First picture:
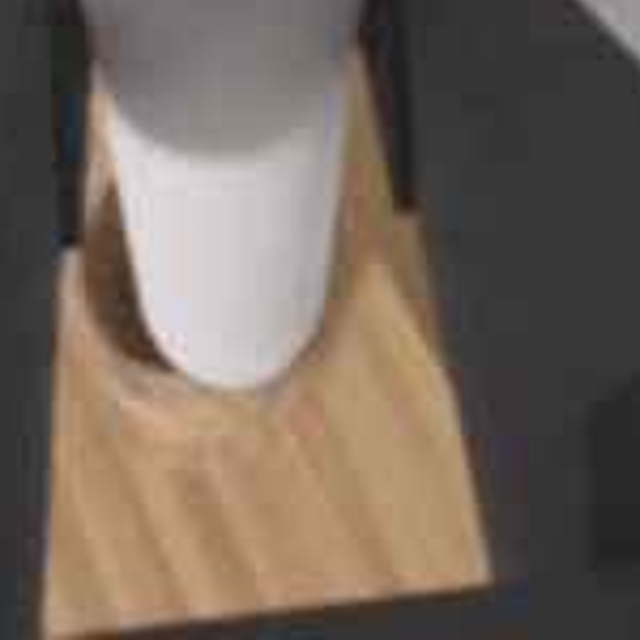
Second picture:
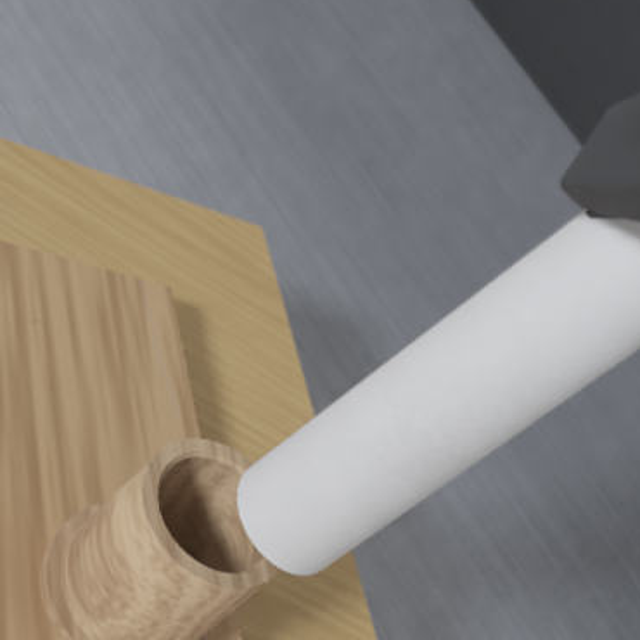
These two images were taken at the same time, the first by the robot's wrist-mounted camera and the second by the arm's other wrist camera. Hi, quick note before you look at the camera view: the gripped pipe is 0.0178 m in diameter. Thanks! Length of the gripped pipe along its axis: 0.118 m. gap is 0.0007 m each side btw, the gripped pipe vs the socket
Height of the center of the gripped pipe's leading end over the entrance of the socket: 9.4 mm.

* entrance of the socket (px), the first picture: (178, 249)
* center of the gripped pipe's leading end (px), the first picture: (232, 268)
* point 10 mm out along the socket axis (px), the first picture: (167, 223)
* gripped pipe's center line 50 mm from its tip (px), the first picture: (227, 102)
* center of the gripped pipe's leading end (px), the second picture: (287, 517)
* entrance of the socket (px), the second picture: (219, 510)
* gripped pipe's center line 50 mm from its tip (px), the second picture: (550, 324)
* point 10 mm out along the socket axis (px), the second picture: (260, 473)
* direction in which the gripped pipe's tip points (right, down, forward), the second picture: [-0.75, 0.58, 0.32]
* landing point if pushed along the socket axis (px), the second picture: (247, 551)
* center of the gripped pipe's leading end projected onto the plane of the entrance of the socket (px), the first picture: (240, 291)
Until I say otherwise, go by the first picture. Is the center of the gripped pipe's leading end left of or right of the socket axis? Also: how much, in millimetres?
right, 6.4 mm
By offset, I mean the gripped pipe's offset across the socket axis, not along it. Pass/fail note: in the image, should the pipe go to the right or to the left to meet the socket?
To the left
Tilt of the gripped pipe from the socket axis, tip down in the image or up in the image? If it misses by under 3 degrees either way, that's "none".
none
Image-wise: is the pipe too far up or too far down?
Too far down
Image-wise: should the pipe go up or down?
Up
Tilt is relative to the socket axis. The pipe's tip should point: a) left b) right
b
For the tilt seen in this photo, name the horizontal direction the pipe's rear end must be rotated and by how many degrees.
Left, 4°
